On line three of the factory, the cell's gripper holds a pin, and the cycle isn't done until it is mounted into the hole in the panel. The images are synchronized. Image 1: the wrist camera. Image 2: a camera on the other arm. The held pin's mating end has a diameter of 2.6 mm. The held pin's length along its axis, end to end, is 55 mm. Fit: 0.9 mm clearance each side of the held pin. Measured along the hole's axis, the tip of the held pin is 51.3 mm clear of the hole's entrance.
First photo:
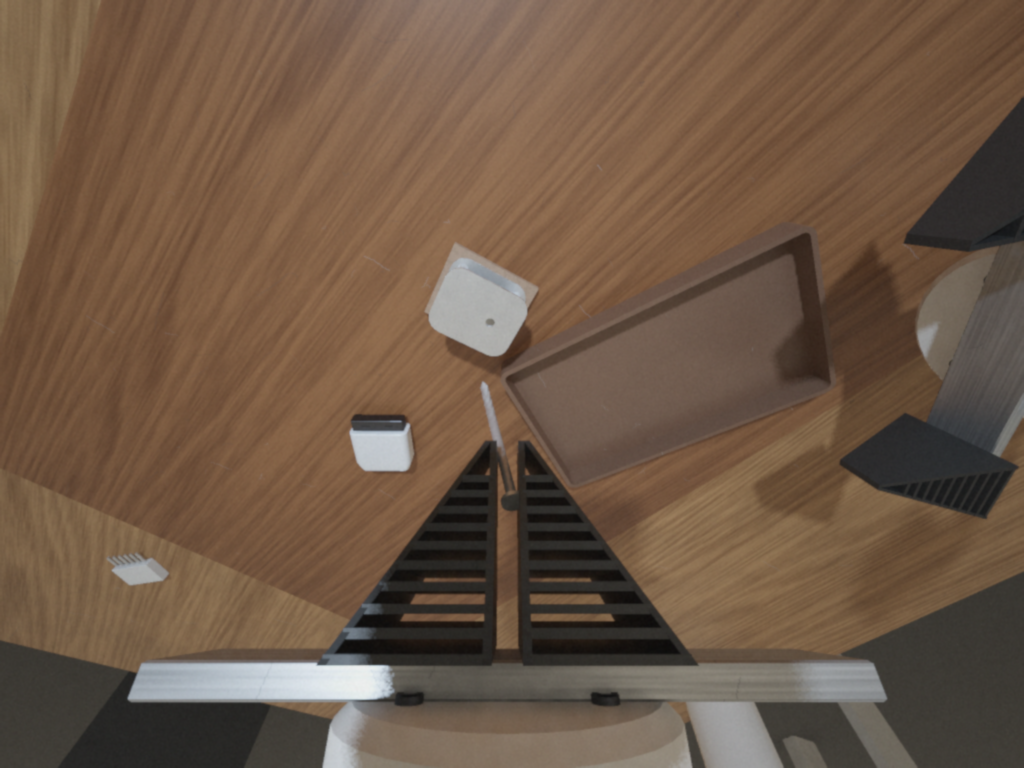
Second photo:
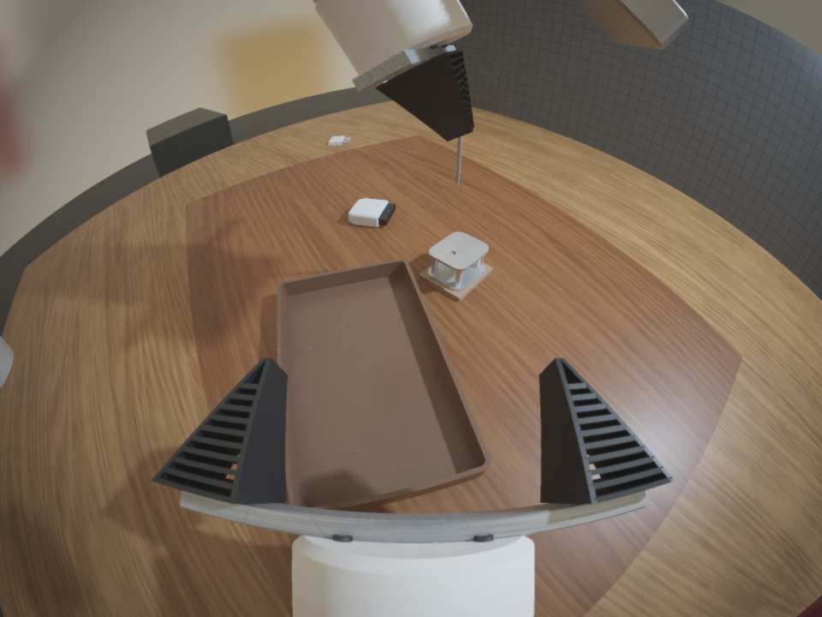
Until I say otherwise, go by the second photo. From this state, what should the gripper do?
Swing the pin's back end 10 degrees to the far side, pivoting on its tip. Shift the pin 2 mm right and 1 mm to the near side. Then push it straight in.
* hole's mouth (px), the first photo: [490, 322]
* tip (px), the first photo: [482, 382]
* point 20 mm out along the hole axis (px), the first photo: [488, 340]
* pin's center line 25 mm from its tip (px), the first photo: [493, 424]
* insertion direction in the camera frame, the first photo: [0.00, -0.51, 0.86]
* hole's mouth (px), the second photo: [453, 252]
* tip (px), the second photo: [456, 186]
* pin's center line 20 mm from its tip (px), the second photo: [458, 160]
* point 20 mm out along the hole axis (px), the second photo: [455, 229]
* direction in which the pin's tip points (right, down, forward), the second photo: [0.04, 0.53, 0.84]
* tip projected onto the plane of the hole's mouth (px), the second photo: [450, 251]
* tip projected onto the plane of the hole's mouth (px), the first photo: [489, 326]
